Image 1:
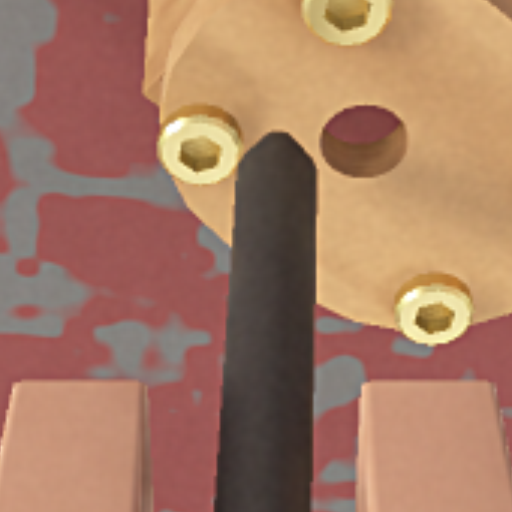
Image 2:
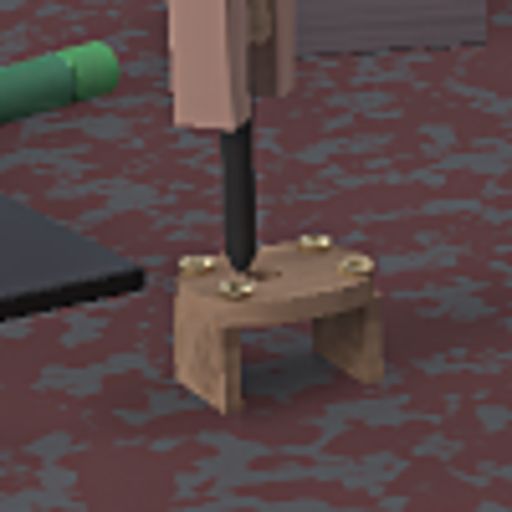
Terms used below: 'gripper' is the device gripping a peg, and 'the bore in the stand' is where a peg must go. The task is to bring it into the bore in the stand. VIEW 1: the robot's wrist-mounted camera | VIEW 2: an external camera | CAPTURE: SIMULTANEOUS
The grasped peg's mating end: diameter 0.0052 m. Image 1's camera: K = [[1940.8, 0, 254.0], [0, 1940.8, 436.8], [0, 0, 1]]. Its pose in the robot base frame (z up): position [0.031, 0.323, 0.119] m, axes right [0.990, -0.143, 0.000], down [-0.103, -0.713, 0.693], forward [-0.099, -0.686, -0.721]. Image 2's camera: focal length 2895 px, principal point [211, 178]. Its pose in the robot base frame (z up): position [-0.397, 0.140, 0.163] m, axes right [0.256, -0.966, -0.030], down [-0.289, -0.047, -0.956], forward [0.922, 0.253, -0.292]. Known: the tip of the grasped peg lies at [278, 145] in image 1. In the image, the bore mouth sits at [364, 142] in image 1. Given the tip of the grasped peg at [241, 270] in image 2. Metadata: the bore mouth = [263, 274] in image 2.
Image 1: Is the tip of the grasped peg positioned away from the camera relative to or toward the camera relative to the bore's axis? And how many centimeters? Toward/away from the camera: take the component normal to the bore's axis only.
Toward, 0.2 cm
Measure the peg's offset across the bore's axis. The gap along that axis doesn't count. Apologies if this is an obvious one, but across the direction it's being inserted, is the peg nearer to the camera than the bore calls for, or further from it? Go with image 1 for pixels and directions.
nearer
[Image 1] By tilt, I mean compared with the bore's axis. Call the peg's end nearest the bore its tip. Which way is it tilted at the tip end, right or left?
right
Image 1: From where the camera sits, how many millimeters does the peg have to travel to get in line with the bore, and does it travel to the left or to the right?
6 mm, to the right
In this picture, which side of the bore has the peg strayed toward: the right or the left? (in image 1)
It has strayed toward the left.
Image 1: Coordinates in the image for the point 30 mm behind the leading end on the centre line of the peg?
[264, 478]
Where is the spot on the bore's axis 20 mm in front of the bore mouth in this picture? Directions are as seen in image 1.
[377, 341]
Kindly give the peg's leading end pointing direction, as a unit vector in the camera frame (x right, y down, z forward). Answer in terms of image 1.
[0.03, -0.70, 0.71]
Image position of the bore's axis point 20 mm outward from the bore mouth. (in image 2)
[260, 154]
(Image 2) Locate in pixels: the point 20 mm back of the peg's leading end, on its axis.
[237, 150]
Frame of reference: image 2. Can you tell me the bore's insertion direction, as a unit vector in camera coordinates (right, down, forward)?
[0.03, 0.96, 0.29]
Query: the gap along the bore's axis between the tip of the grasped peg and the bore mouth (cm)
0.2 cm
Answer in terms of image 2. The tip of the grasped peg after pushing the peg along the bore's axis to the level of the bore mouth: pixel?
[241, 284]
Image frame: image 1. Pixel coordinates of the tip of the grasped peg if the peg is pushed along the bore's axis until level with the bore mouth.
[277, 124]
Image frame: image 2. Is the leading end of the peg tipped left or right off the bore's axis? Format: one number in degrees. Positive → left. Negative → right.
0
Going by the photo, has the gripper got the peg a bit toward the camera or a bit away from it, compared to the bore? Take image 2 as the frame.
A bit toward the camera, 5 mm.
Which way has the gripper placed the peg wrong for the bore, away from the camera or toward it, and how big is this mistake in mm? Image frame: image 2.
Toward the camera, 5 mm.
